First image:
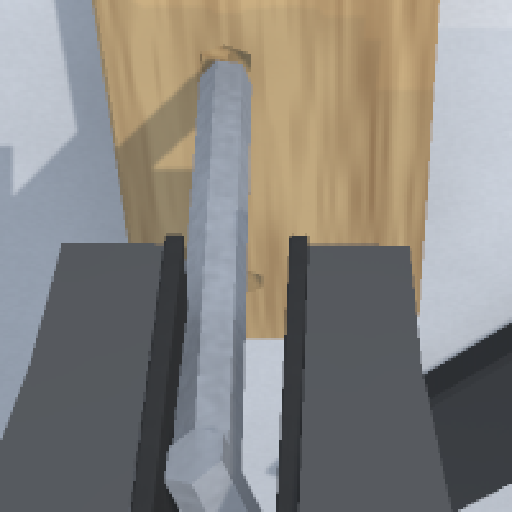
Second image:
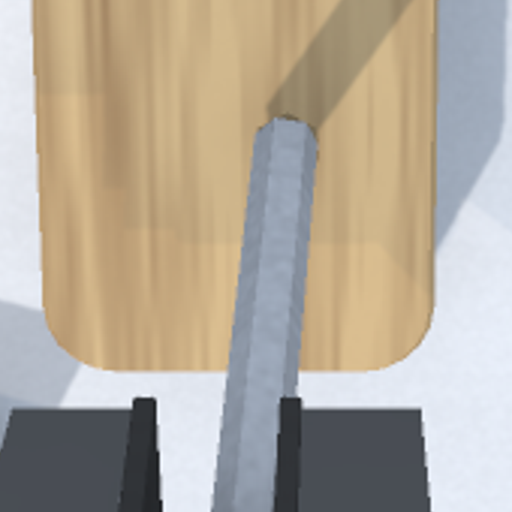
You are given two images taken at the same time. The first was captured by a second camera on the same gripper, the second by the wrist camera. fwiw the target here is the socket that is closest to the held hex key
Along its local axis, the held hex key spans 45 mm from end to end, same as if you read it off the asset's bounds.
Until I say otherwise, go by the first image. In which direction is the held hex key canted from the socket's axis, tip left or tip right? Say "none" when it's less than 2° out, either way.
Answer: none
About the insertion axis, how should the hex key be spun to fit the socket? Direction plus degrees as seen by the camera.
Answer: CW 19°
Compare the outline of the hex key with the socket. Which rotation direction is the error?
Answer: Counterclockwise
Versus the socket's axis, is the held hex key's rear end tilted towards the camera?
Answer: Yes
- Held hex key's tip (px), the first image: [225, 79]
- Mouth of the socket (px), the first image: [225, 62]
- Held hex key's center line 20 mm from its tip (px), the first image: [217, 237]
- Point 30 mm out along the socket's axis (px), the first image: [200, 412]
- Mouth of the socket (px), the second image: [287, 144]
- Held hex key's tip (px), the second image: [286, 136]
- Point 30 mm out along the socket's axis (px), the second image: [268, 380]
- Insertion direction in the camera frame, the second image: [-0.01, -0.26, 0.97]
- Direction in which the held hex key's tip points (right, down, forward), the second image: [0.03, -0.59, 0.81]
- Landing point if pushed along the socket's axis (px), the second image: [287, 130]
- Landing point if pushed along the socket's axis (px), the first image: [226, 69]
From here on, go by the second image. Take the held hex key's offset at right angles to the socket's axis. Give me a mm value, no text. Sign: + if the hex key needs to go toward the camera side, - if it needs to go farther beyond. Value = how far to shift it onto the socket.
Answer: -1.1
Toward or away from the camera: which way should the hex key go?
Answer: Away from the camera
